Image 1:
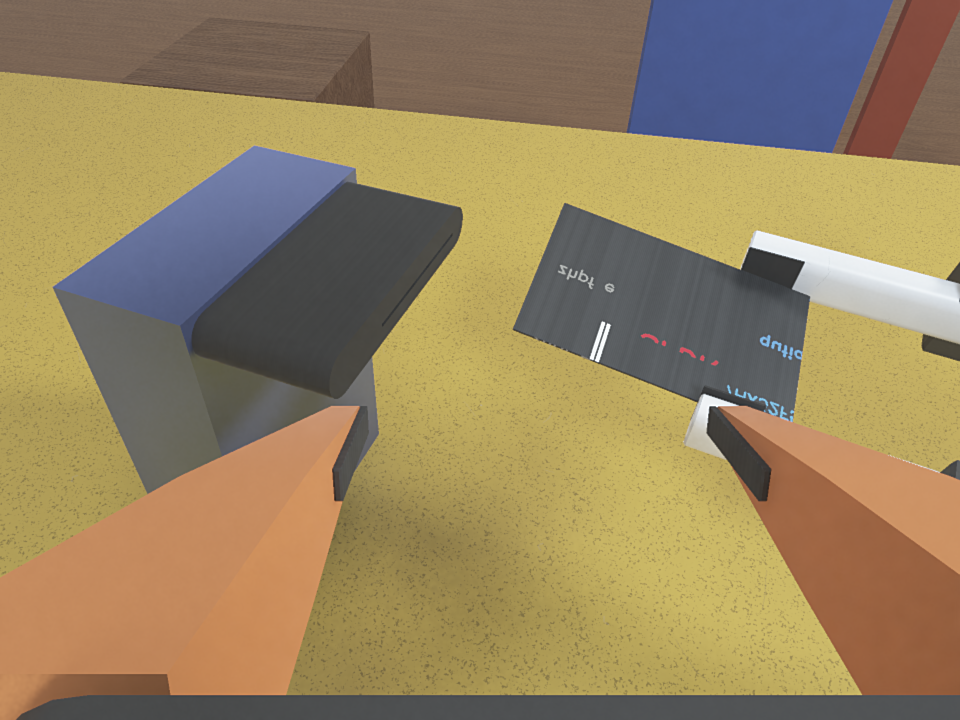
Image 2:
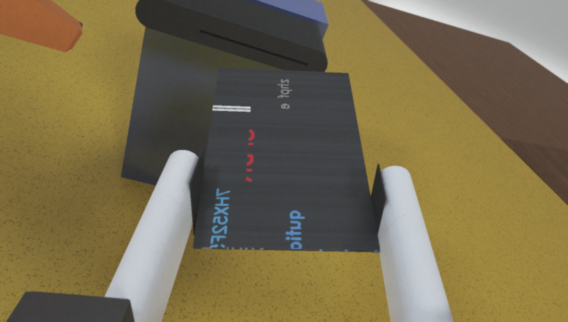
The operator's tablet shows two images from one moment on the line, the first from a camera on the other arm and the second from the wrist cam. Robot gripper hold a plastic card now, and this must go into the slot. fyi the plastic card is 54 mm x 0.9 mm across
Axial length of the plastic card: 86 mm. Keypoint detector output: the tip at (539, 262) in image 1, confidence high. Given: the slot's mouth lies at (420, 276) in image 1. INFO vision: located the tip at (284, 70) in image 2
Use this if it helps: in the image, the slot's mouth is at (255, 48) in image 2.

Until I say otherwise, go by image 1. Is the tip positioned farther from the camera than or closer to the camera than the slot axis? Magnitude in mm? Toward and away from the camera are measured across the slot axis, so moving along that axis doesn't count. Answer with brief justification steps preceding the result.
Image 1: tip at (539, 262), slot at (420, 276)
Image 2: tip at (284, 70), slot at (255, 48)
Let g be the gap along the axis, d the offset away from image 1's camera, and s the offset downward in image 1
s ≈ -13.3 mm
In image 1 it looks 35.2 mm out along the axis: 0.94 g + 0.34 d + 0.01 s = 35.2
In image 2 it looks 13.0 mm across the axis (right is positive): 0.68 d - 0.73 s = 13.0
Solving: g = 35.8 mm, d = 4.8 mm
Answer: Farther, 4.8 mm

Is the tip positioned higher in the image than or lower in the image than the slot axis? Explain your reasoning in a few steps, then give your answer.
Tip at (539, 262), slot at (420, 276)
Gap along the axis ≈ 35.9 mm
Pushed straight in, it lands at (434, 236)
Its miss has a component of 41.5 px up in the image
Scale that way ≈ 3.11 px/mm
Offset = 41.5 / 3.11 = 13.3 mm
Answer: Higher

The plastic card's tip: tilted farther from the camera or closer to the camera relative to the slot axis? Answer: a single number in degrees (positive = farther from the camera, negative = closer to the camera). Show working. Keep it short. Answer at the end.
If it were straight, the plastic card would be seen about 79° from end-on
It's seen about 89° from end-on
Its back end leans 89 - 79 = 10° farther from the camera, so its tip points closer to the camera
Answer: -10

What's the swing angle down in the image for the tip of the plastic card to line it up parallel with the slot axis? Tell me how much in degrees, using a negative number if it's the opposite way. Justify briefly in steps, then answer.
Tip at (539, 262)
50 mm back along its center line: (690, 320)
If it were straight, that would be at (700, 301)
The difference has a component of 20.6 px down in the image
At about 3.33 px/mm, that's 20.6 / 3.33 = 6.2 mm
Its back end leans asin(6.2 / 50) = 7° that way, so its tip points up in the image
Answer: 7

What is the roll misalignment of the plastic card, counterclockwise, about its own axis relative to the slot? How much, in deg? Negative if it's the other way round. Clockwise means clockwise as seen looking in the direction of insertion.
15
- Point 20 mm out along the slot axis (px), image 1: (478, 291)
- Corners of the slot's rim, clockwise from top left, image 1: (451, 234), (451, 237), (383, 325), (383, 321)
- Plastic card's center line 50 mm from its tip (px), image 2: (285, 158)
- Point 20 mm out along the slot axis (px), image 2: (253, 64)
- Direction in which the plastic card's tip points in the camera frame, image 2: [-0.01, -0.73, 0.68]
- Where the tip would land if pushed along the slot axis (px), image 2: (283, 40)
